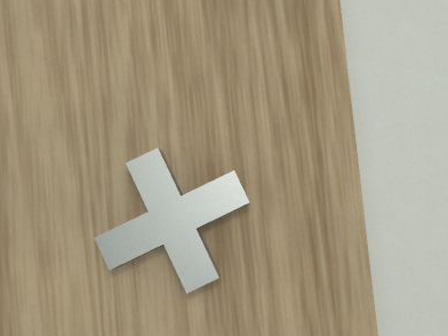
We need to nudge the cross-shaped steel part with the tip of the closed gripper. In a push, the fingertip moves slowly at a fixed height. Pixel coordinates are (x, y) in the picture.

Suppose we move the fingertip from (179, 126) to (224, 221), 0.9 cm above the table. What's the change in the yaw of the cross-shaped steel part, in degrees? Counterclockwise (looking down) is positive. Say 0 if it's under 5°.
-35
